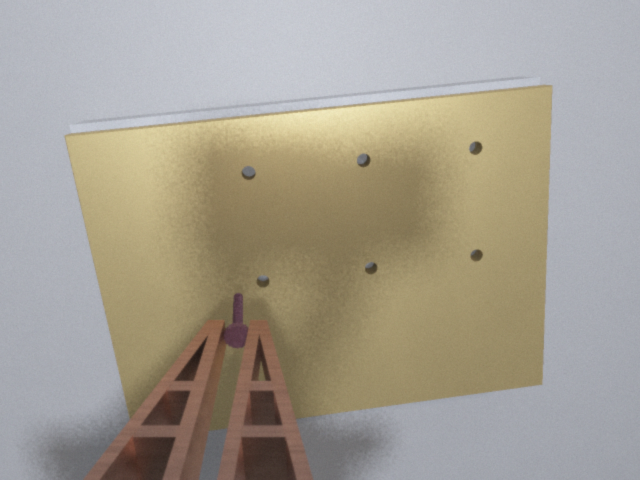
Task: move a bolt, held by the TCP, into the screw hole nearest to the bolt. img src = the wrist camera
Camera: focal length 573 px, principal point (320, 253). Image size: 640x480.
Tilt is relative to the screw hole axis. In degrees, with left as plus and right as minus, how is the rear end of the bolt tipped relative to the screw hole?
-2°

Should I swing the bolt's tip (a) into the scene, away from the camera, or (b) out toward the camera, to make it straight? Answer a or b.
a

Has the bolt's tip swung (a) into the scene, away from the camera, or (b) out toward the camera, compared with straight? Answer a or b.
b

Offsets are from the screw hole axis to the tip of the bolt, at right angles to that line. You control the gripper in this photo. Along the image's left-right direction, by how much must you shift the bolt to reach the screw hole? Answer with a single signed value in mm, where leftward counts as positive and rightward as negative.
-7.8 mm

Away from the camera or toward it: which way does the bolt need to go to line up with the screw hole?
away

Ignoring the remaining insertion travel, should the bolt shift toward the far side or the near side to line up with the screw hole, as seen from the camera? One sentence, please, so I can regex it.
It should shift toward the far side.
